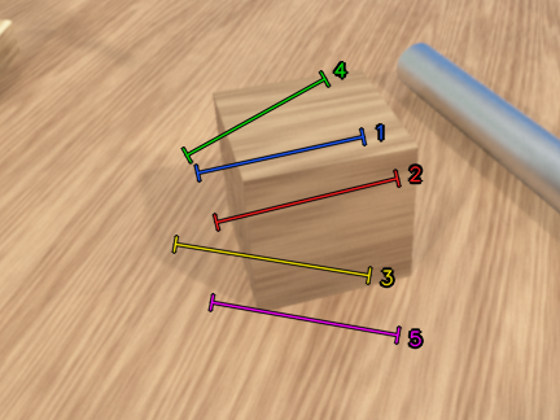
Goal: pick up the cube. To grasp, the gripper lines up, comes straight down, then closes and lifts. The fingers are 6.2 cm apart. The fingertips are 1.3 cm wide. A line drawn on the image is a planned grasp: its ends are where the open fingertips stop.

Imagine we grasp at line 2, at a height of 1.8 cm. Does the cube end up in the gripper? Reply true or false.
true
